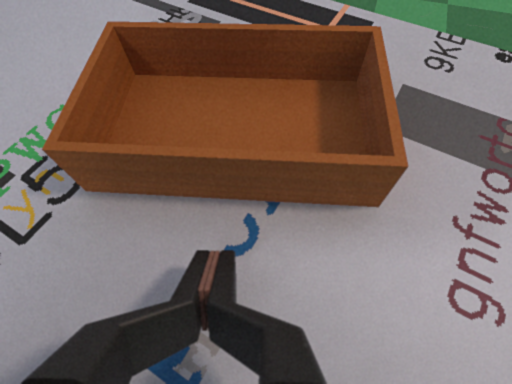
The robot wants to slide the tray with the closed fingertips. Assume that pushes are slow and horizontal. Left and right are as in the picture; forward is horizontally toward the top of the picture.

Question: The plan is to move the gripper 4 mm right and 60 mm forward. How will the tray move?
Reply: It slides along with almost no turn.

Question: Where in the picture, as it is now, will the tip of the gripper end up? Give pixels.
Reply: (233, 134)

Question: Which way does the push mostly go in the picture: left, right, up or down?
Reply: up

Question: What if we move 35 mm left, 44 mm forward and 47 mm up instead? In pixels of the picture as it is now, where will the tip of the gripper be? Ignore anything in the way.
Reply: (83, 73)
